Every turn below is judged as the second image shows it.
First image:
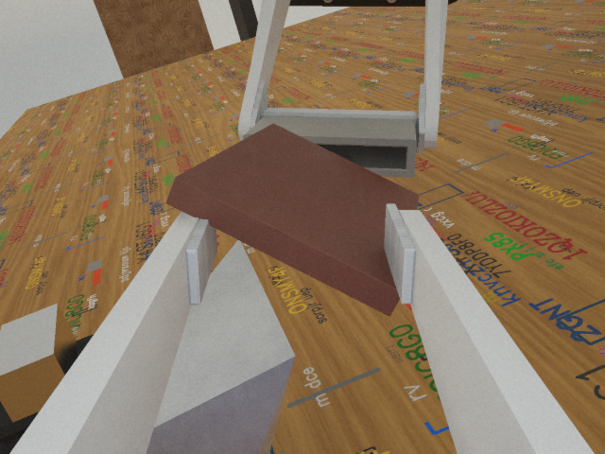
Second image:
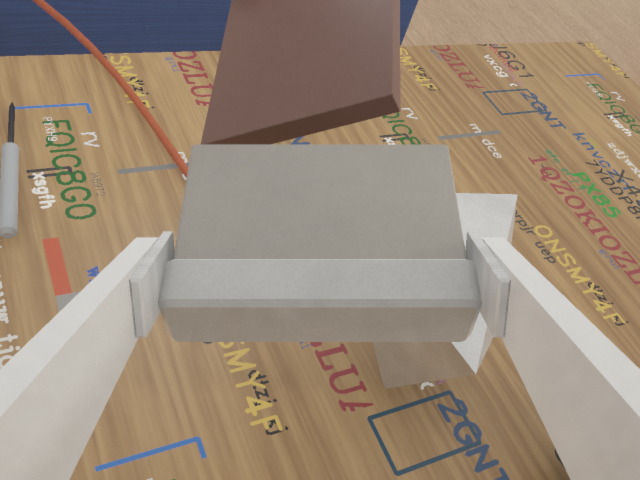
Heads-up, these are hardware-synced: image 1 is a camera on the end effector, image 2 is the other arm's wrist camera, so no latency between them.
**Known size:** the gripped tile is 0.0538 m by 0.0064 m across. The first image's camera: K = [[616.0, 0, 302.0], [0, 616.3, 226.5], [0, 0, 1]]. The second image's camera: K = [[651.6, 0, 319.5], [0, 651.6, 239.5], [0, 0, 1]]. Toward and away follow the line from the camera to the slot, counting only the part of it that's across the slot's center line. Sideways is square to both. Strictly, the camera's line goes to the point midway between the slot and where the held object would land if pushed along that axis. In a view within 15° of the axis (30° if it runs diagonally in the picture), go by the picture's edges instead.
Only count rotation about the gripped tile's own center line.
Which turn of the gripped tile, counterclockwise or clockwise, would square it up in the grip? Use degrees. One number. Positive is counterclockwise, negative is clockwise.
-24

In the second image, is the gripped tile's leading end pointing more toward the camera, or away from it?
Toward

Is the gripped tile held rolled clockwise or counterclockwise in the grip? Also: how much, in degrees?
24 deg counterclockwise

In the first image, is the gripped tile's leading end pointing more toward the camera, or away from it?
Away
